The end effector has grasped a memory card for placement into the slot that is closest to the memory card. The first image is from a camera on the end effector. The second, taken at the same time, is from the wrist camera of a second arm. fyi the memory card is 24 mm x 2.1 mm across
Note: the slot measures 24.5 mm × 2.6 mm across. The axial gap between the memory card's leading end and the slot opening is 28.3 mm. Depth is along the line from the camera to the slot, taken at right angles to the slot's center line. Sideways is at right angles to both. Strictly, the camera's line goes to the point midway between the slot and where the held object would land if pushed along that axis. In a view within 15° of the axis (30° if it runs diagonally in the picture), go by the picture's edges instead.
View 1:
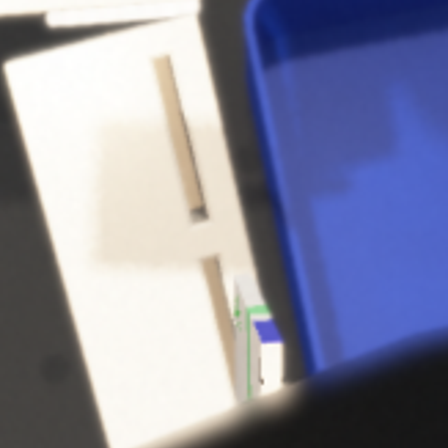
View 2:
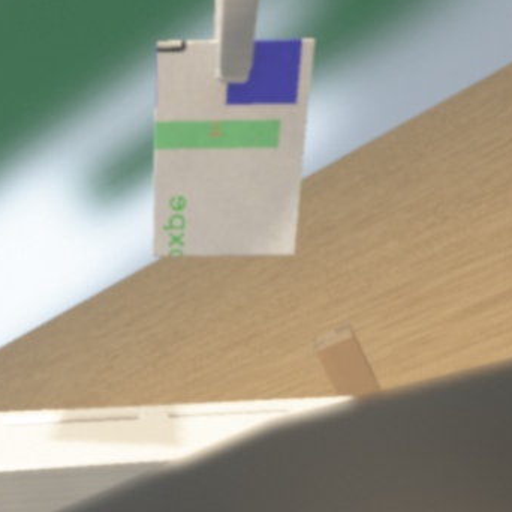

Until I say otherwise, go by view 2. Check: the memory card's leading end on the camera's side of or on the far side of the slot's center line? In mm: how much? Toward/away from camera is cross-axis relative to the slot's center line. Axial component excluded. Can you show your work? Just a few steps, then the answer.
View 2: leading end at [221, 255], slot at [232, 411]
View 1: leading end at [243, 366], slot at [228, 336]
Let g be the gap along the axis, d the offset away from view 2's camera, and s the offset to the right in view 2
s ≈ -3.9 mm
In view 2 it looks 26.6 mm out along the axis: 0.96 g + 0.28 d = 26.6
In view 1 it looks 0.4 mm across the axis (right is positive): 0.87 d - 0.49 s = 0.4
Solving: g = 28.2 mm, d = -1.7 mm
=> 1.7 mm to the camera's side

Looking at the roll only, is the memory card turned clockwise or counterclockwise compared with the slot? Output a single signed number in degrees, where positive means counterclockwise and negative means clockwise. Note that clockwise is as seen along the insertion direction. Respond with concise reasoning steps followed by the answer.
Across its leading end, its midline runs from [152, 256] to [292, 254]
Matched to the slot, that would run from [154, 257] to [286, 253]
So it's rolled about 12° clockwise
=> -12

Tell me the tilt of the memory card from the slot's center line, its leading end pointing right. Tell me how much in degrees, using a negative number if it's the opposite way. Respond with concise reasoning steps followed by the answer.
Leading end at [221, 255]
20 mm back along its center line: [229, 127]
If it were straight, that would be at [231, 127]
The difference has a component of 1.5 px left
At about 6.29 px/mm, that's 1.5 / 6.29 = 0.2 mm
Its rear end leans asin(0.2 / 20) = 1° that way, so its leading end points right
=> 1

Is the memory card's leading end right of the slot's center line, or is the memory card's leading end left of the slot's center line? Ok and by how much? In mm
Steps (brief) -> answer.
Leading end at [221, 255], slot at [232, 411]
Gap along the axis ≈ 28.3 mm
Pushed straight in, it lands at [210, 412]
Its miss has a component of 21.3 px left
Scale that way ≈ 5.43 px/mm
Offset = 21.3 / 5.43 = 3.9 mm
=> 3.9 mm left
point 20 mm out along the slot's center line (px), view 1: [244, 377]
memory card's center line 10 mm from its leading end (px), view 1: [250, 390]
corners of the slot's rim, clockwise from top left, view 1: [201, 261], [218, 257], [254, 408], [238, 412]
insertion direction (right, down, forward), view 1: [-0.02, -0.28, 0.96]
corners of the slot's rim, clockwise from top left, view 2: [167, 412], [289, 406], [295, 410], [171, 416]
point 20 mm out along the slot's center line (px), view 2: [241, 303]
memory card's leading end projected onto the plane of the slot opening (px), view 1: [221, 310]
